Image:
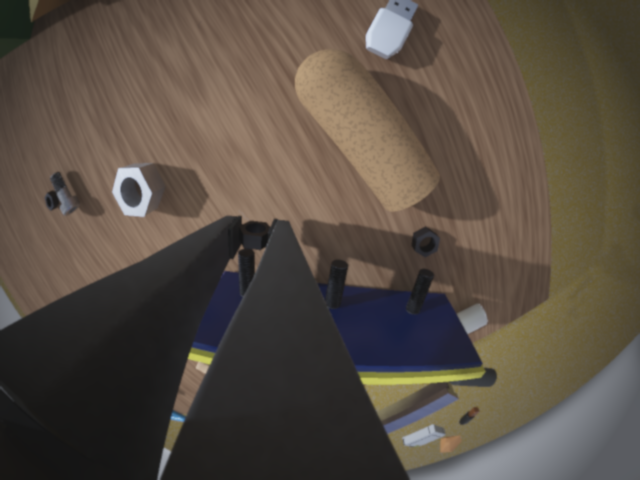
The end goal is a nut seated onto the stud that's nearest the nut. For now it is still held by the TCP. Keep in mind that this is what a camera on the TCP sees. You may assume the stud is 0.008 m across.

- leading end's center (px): [255, 241]
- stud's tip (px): [246, 252]
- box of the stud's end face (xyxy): [237, 248, 254, 256]
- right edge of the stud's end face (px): [254, 252]
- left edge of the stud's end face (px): [237, 252]
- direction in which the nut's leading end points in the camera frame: [-0.15, 0.86, 0.49]
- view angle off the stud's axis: 60.9°
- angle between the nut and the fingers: 84.7°
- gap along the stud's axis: 5.7 mm
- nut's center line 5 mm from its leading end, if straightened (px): [255, 231]
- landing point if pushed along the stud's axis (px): [255, 253]
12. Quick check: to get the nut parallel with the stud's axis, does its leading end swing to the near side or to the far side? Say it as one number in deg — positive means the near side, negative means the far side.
4.6
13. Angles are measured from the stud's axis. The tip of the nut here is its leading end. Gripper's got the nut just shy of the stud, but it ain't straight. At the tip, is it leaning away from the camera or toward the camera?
Away
